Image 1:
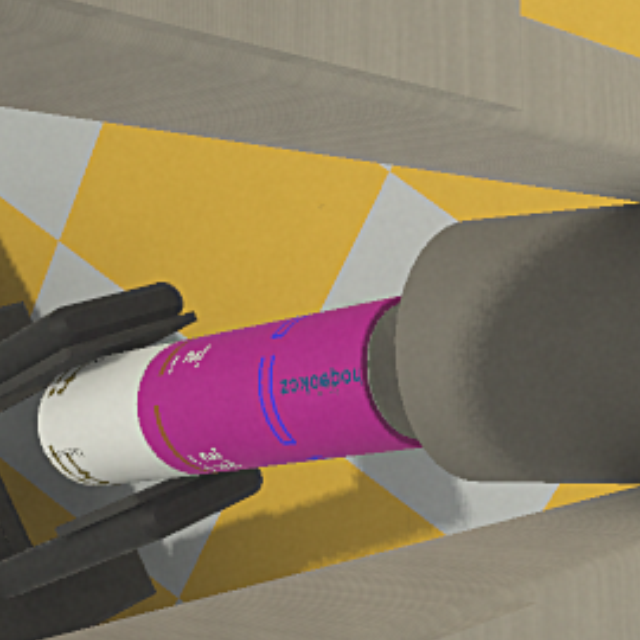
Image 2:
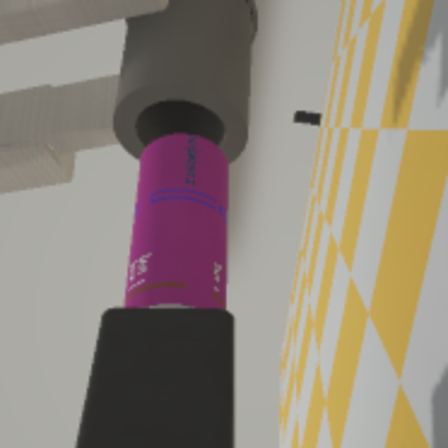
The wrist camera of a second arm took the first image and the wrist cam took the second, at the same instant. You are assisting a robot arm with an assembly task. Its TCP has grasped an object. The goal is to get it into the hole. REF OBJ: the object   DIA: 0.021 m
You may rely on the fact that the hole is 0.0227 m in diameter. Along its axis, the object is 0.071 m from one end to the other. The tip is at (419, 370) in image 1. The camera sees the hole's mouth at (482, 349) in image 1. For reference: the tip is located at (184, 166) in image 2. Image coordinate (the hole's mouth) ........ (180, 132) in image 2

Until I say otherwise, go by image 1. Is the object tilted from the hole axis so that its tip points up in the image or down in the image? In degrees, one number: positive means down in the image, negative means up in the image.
-6
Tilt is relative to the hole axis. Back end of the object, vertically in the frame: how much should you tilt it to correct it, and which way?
6°, up
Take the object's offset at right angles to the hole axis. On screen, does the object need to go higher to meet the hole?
Yes
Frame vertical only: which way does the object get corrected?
Toward the top
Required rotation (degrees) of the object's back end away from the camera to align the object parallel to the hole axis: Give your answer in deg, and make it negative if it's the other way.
-3
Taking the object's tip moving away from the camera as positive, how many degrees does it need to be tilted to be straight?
3°
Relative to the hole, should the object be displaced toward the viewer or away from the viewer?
Toward the viewer
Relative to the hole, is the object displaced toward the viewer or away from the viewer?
Away from the viewer
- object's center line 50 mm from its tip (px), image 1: (178, 409)
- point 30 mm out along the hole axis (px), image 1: (307, 357)
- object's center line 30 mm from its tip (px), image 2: (178, 269)
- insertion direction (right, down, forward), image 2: [0.03, -0.91, 0.42]
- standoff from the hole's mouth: 12.6 mm
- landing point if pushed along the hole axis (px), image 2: (188, 124)
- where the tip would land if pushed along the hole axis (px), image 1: (495, 367)
